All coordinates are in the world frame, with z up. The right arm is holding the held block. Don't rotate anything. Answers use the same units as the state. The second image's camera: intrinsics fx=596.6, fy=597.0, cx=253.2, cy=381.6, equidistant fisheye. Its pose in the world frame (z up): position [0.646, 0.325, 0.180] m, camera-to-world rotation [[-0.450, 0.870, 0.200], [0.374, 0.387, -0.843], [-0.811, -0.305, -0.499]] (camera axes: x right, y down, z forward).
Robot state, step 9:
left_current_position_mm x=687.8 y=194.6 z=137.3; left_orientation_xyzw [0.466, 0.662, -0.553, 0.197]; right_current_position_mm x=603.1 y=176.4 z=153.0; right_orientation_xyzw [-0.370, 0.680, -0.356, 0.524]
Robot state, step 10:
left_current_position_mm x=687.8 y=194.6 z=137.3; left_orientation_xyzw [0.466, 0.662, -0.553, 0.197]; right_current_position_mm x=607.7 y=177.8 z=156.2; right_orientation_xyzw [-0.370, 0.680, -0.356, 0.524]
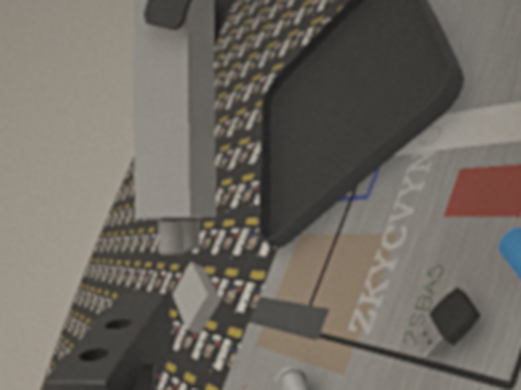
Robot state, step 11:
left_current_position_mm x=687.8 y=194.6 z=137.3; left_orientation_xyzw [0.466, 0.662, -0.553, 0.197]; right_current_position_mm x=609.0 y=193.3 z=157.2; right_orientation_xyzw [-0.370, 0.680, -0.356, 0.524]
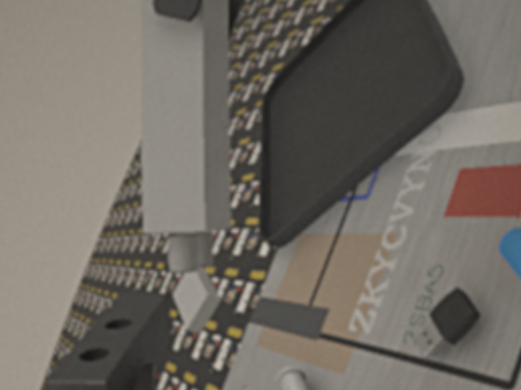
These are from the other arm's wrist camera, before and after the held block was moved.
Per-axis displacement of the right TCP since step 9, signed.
x=5.9 y=16.9 z=4.2
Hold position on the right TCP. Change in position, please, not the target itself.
x=0.0 y=0.0 z=0.0
